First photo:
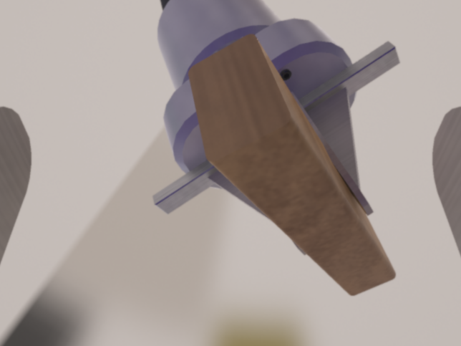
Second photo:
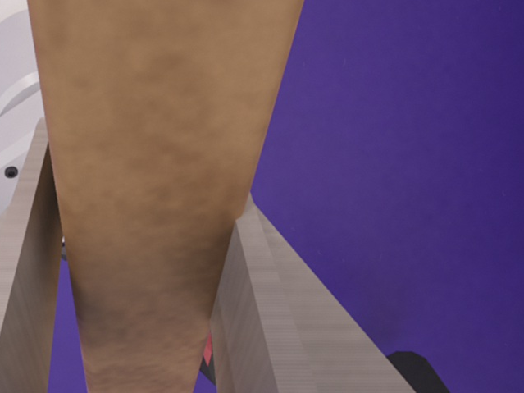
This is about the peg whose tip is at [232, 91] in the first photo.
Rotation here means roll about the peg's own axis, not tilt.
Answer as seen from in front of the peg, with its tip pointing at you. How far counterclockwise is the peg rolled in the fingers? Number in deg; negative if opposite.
-8

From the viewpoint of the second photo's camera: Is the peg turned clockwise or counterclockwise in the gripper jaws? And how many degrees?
8° counterclockwise
